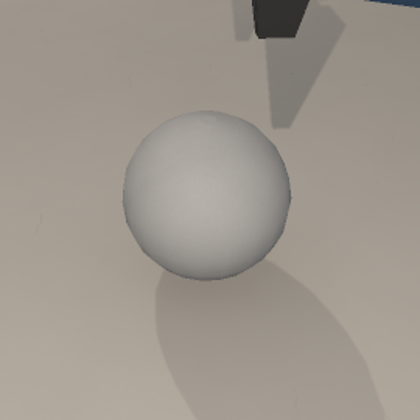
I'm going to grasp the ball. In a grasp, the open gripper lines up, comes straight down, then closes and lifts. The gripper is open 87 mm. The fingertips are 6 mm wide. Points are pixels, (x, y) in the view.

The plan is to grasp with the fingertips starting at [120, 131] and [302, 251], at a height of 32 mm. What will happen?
It's held firmly, and lifts cleanly.
